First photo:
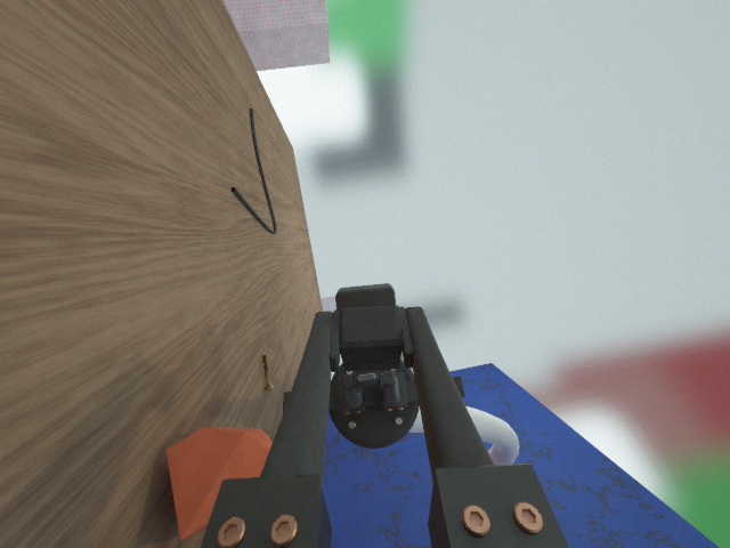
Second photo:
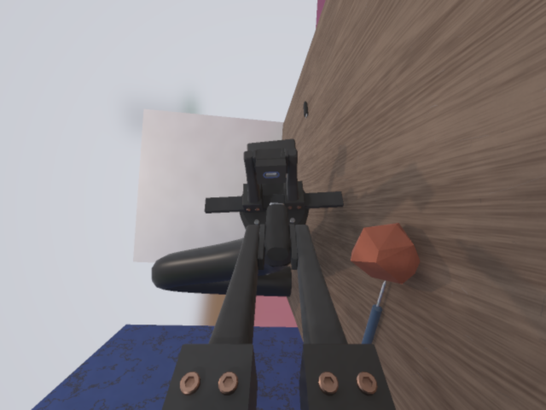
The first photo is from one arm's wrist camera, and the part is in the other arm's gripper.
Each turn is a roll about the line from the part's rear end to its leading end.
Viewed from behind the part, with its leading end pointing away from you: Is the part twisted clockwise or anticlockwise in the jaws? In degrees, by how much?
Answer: 4 degrees clockwise
